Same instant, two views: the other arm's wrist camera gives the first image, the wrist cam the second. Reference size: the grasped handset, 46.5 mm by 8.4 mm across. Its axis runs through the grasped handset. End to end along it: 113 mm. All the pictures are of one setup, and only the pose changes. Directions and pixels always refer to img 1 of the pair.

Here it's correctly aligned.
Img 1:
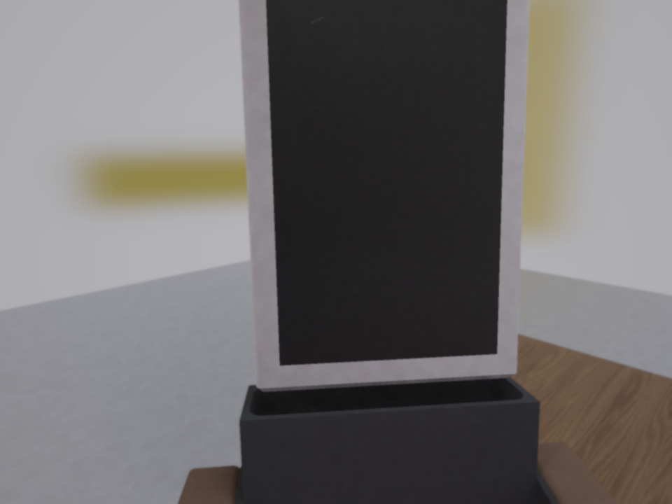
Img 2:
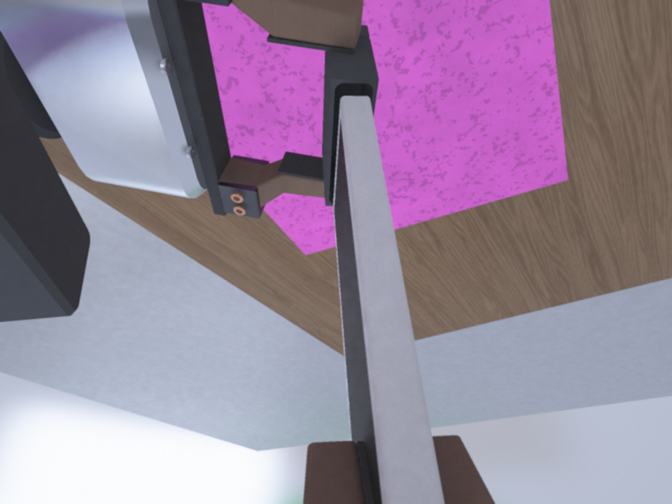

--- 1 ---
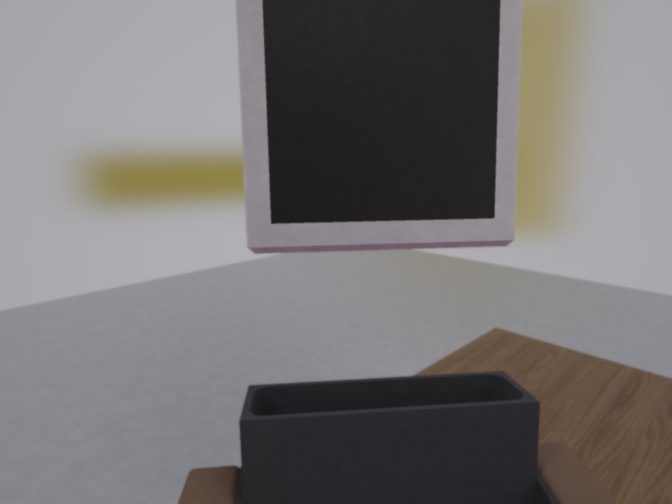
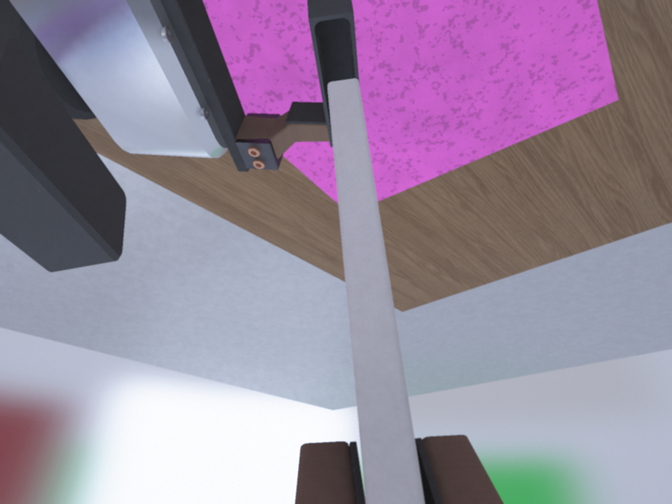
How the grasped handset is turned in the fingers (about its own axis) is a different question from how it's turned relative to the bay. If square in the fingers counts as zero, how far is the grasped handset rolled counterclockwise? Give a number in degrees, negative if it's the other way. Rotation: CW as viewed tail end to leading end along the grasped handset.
10
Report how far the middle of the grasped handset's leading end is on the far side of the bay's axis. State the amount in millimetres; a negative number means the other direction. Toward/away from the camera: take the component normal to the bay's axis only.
1.0
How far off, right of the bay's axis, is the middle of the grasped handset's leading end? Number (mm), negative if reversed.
-0.8
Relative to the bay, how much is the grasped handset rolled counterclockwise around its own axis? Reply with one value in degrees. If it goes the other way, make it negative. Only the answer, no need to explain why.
0
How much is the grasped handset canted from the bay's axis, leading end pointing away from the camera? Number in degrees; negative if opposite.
0
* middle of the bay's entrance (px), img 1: (386, 393)
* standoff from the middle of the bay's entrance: 26.9 mm

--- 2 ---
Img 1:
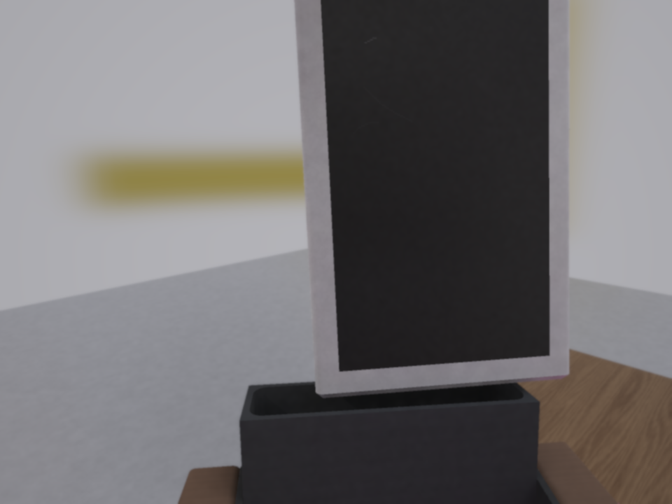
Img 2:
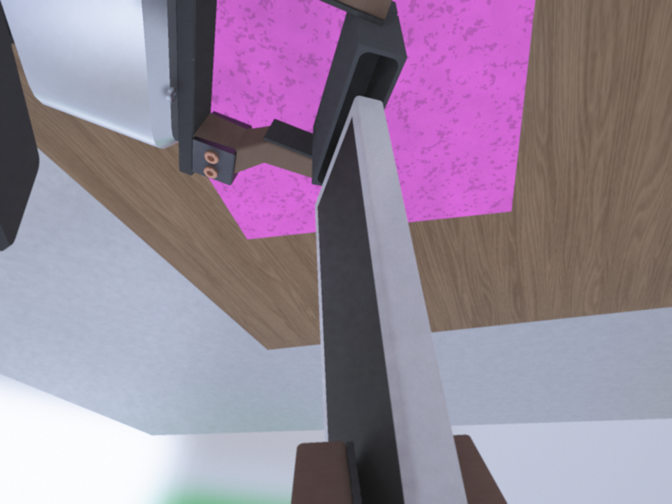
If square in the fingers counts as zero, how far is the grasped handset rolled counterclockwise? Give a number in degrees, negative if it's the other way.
-14
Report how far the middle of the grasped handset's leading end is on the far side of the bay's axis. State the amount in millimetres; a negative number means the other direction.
3.3
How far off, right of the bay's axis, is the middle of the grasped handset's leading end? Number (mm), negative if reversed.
9.8
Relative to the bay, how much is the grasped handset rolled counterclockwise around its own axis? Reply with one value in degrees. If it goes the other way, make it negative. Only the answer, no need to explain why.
-1
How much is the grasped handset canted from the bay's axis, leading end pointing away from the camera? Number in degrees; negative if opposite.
-2
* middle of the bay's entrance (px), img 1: (386, 393)
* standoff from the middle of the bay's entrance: 1.4 mm
